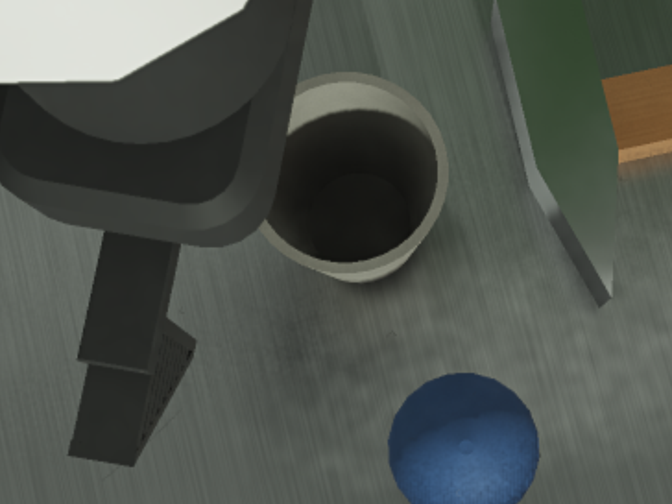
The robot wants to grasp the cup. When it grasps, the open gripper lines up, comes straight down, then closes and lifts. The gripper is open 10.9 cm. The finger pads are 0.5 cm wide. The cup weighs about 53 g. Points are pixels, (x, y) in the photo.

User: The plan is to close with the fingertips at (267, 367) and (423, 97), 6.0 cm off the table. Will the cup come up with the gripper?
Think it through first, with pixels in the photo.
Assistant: Way in: clear.
The fingers overlap it by 3.0 cm from their tips.
Width at the pads: 6.5 cm
Once gripped, the pads press on it about 10° from head-on.
Weight: about 53 g
Center of mass: (353, 201), 0.6 cm horizontally from the middle of where it's gripped
The pads can hold that.
Answer: Yes
